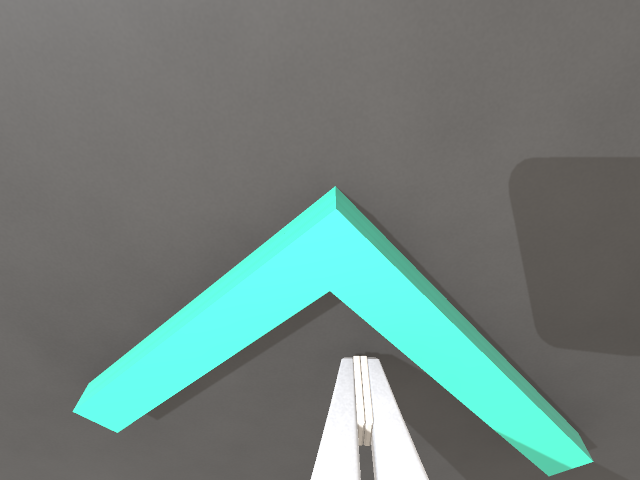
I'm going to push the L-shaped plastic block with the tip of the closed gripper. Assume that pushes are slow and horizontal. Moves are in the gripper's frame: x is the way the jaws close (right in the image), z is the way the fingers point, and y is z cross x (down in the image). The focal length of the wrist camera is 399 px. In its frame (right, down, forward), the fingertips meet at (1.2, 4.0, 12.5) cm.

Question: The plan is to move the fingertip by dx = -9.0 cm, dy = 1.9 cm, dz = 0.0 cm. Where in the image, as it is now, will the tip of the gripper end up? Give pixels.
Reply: (95, 400)

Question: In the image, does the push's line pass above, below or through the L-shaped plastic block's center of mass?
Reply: Below it

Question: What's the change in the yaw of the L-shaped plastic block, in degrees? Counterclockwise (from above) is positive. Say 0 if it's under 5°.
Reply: -9
